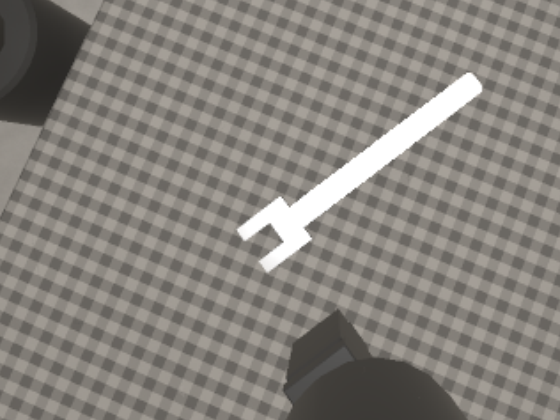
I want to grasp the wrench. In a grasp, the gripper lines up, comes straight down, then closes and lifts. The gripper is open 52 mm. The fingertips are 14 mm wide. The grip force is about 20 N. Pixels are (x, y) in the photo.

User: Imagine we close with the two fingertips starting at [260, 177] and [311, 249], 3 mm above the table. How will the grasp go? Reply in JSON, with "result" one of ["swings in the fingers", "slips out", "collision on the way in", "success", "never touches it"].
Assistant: {"result": "success"}
